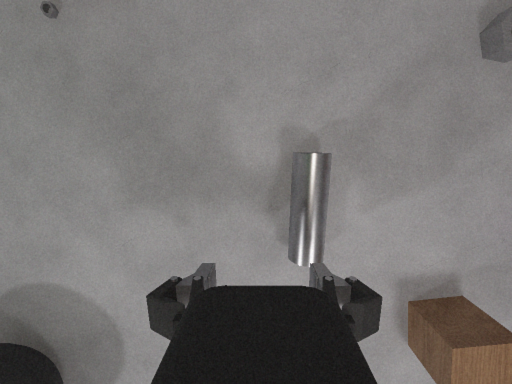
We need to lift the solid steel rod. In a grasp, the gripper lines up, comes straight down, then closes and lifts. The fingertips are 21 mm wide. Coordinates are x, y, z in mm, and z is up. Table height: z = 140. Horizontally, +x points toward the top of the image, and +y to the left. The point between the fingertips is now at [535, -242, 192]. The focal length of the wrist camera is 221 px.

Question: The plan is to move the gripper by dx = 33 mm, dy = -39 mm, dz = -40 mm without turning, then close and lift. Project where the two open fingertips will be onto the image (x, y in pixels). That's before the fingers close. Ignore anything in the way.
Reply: [267, 217] and [346, 216]

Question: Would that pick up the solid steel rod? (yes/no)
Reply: yes
